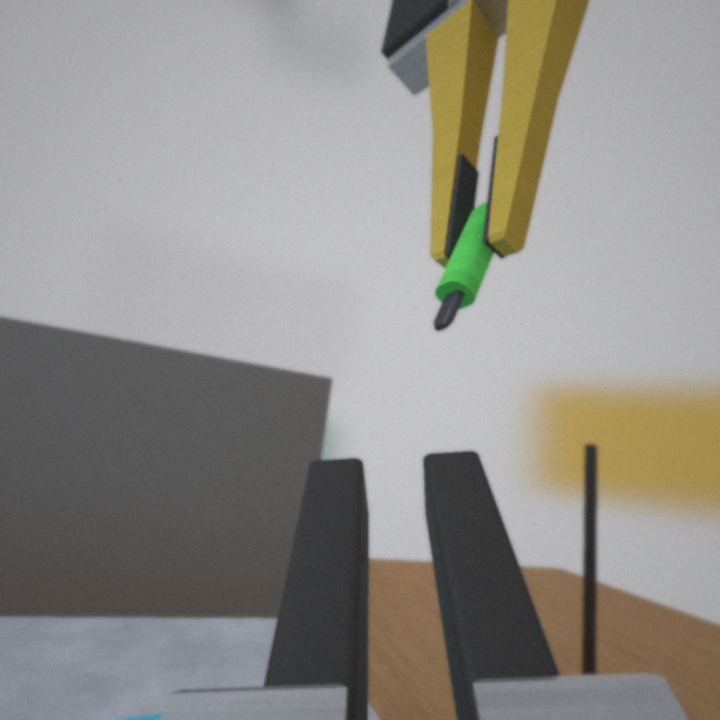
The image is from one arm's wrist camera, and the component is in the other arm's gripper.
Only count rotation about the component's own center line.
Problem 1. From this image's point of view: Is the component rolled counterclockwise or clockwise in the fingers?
counterclockwise

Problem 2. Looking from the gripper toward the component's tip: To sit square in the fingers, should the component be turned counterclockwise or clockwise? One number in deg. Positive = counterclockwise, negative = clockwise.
12
